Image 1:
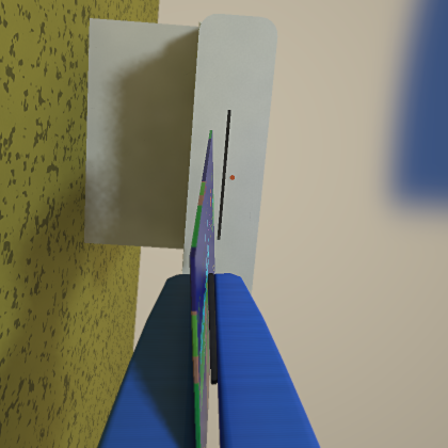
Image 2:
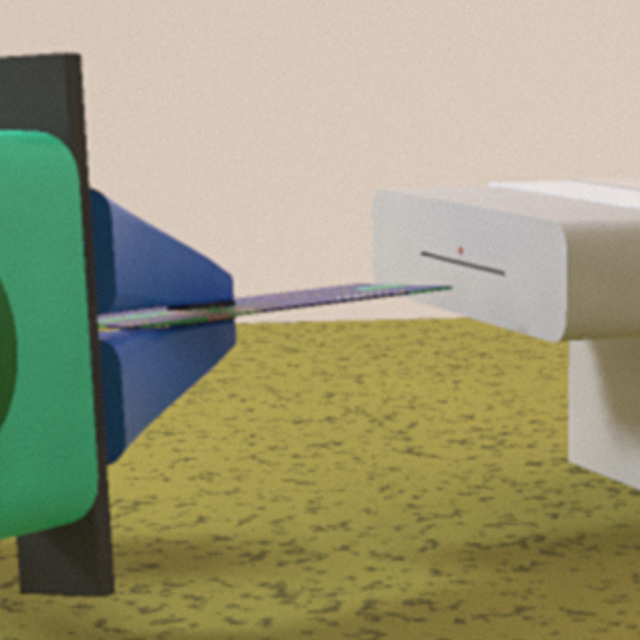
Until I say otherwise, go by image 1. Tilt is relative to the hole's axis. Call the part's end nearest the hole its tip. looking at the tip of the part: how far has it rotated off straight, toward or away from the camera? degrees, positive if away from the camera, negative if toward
-4°
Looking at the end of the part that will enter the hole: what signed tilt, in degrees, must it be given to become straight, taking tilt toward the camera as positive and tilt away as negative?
-4°
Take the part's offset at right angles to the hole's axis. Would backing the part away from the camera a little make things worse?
Yes
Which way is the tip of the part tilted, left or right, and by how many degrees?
Right, 4 degrees
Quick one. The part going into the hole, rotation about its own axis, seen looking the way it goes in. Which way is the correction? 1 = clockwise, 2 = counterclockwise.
1
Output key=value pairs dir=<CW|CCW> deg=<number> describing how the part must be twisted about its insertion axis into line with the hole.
dir=CW deg=5
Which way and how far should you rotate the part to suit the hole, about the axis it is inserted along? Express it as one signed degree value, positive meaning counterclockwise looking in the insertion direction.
-5°
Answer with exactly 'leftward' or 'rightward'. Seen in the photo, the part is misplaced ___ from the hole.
leftward
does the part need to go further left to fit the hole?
no
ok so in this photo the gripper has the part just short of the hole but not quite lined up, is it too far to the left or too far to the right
too far to the left
